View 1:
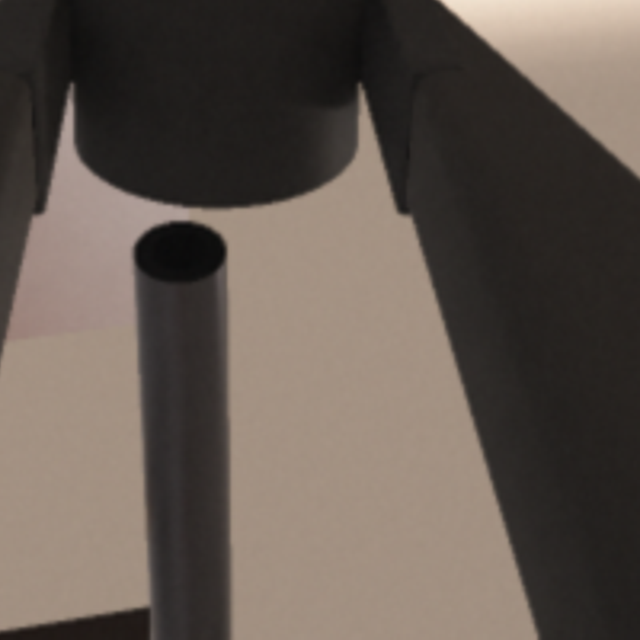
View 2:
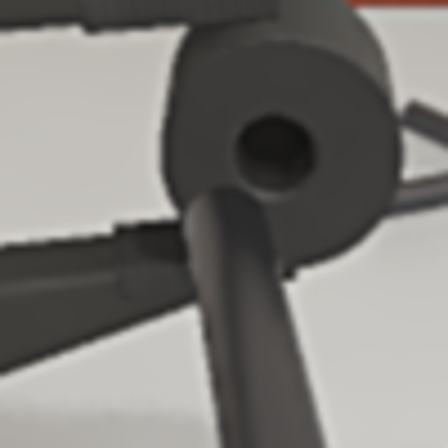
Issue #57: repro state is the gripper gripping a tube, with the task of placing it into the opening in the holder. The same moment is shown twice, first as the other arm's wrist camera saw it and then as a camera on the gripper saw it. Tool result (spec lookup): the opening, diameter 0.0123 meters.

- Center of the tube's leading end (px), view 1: (180, 250)
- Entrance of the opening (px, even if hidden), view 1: (220, 138)
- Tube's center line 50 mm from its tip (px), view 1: (189, 547)
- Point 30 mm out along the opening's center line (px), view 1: (220, 343)
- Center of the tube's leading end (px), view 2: (226, 224)
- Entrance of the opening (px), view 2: (274, 156)
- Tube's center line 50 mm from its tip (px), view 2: (262, 396)
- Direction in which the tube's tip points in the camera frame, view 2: [-0.15, -0.54, 0.83]
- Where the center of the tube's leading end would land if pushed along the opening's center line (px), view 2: (228, 192)
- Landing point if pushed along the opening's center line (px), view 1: (179, 167)
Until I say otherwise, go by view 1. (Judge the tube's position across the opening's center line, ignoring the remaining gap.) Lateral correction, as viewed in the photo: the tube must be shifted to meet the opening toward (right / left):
Right
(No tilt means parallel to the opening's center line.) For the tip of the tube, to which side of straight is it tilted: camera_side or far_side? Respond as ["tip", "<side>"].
["tip", "camera_side"]
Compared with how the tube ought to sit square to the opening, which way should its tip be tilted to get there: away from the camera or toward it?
Away from the camera
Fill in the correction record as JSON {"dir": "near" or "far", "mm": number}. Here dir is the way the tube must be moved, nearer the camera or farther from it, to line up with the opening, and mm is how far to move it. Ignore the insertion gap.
{"dir": "far", "mm": 7.3}
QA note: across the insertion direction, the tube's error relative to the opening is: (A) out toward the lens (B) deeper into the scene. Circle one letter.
A
